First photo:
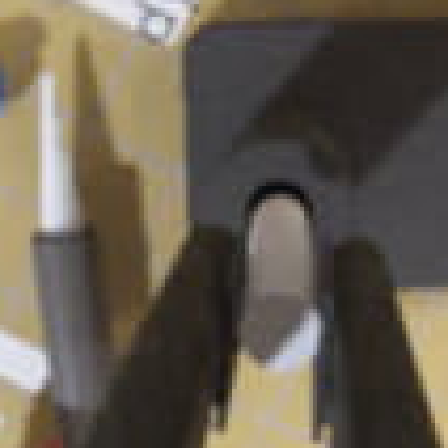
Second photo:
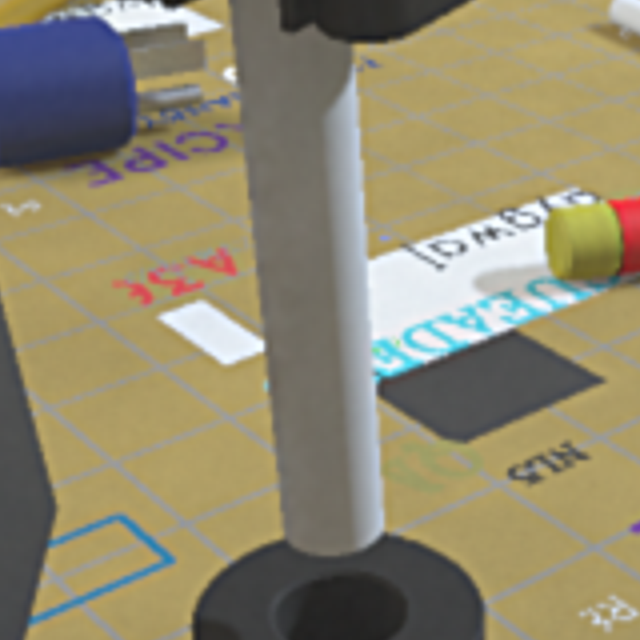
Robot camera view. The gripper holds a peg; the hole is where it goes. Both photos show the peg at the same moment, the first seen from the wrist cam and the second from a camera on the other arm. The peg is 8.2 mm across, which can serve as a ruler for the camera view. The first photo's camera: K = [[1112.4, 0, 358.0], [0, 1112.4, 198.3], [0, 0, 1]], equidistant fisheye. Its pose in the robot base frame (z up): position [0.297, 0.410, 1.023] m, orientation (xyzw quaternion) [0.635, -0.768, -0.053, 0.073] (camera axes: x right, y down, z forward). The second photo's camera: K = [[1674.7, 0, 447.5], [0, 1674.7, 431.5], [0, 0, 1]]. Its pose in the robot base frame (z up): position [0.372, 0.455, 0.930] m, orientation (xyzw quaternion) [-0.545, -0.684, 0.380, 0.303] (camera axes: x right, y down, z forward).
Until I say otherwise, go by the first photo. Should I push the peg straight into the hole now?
Yes. It's lined up and straight, so guide it straight in.
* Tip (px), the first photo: (279, 222)
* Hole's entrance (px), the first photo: (280, 212)
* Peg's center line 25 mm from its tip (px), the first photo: (279, 254)
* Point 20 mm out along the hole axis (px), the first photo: (276, 237)
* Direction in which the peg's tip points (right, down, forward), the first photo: [-0.07, -0.15, 0.99]
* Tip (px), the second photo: (333, 525)
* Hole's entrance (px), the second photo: (339, 611)
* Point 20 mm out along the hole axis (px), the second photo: (330, 408)
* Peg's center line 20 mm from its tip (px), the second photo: (315, 309)
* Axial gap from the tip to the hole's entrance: 8.8 mm
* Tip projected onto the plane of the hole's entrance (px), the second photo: (337, 610)
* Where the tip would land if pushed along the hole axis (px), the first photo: (281, 212)
